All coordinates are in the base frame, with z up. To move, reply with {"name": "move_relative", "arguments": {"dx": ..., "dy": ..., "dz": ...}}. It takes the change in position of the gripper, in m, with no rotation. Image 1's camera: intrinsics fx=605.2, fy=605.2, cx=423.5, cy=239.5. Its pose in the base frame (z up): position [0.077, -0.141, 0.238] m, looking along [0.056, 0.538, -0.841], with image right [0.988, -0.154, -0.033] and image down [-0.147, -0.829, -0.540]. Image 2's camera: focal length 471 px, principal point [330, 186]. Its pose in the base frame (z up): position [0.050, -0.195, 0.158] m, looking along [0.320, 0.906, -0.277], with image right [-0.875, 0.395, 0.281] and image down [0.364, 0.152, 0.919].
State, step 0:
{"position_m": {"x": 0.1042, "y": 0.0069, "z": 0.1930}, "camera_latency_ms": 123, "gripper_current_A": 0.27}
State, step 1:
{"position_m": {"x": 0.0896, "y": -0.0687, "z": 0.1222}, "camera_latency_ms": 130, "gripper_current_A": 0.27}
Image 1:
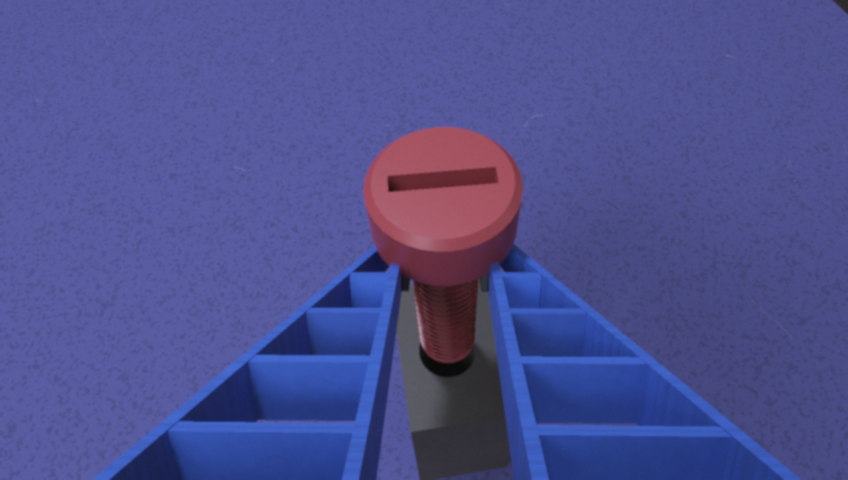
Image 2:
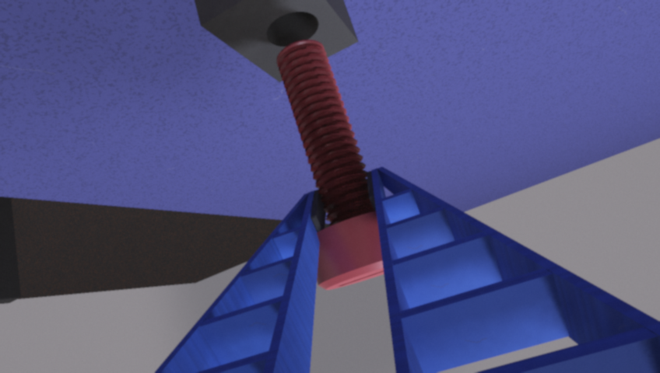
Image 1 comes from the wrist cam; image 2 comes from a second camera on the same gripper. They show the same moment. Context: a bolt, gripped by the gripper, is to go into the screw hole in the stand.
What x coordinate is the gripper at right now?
0.0896
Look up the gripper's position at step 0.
{"x": 0.1042, "y": 0.0069, "z": 0.1930}
